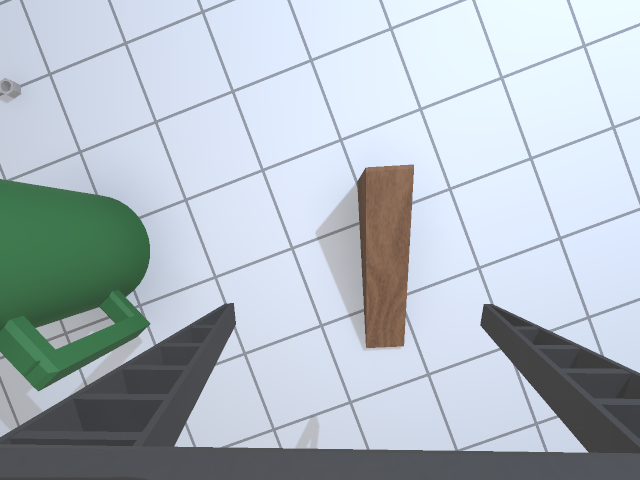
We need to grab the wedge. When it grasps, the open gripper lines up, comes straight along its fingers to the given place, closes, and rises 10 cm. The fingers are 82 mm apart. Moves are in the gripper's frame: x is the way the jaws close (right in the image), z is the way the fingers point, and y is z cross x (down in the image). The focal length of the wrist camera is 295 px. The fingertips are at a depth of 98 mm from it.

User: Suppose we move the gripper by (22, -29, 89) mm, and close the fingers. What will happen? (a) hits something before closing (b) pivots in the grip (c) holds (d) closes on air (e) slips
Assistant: c

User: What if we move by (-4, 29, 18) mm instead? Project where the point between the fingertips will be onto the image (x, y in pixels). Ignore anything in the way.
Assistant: (340, 353)

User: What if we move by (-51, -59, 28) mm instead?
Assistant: (216, 132)

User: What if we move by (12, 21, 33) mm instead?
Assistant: (375, 316)

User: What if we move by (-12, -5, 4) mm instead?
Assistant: (319, 294)
